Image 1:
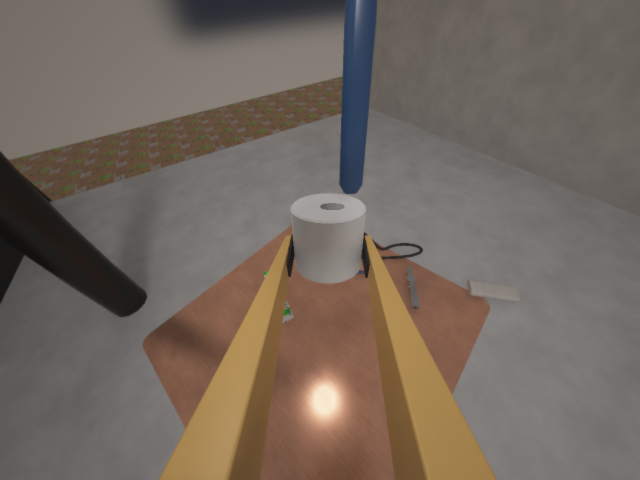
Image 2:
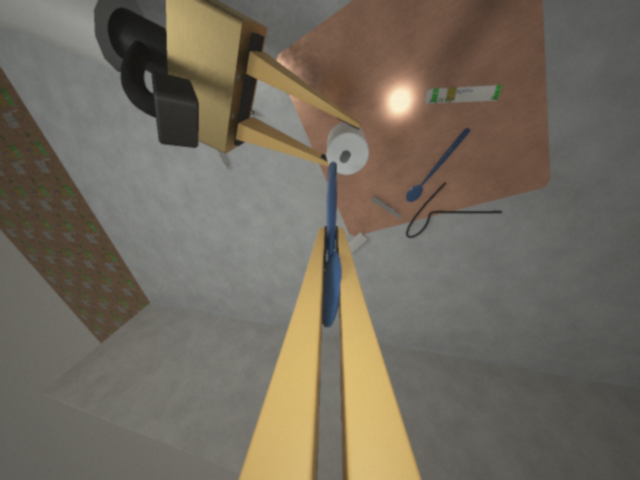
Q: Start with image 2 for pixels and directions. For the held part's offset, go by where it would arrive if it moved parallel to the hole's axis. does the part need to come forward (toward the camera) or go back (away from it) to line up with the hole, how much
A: forward, 3 mm

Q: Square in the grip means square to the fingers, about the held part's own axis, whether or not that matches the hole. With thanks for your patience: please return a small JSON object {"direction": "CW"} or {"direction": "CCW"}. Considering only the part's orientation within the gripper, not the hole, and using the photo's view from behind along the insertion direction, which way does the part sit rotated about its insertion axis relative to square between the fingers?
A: {"direction": "CW"}

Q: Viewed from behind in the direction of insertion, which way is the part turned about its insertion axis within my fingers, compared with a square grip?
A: Clockwise

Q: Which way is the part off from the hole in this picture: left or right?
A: left

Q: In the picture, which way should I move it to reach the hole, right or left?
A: right

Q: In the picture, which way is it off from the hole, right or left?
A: left
